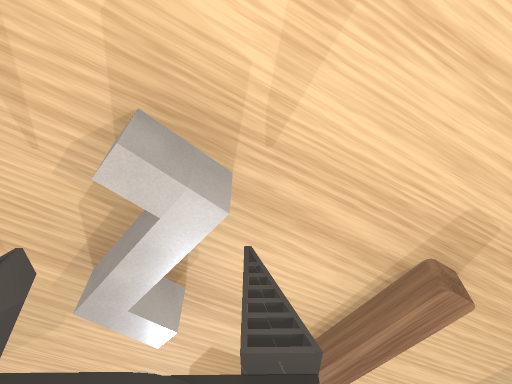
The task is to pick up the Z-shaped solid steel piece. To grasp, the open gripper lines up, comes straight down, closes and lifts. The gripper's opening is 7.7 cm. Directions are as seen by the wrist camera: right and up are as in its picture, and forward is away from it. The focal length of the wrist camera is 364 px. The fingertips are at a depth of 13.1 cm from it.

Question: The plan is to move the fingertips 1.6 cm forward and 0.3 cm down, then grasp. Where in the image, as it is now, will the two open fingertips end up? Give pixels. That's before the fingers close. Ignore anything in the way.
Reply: (55, 260) and (246, 258)

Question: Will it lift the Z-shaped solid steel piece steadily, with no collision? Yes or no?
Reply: Yes
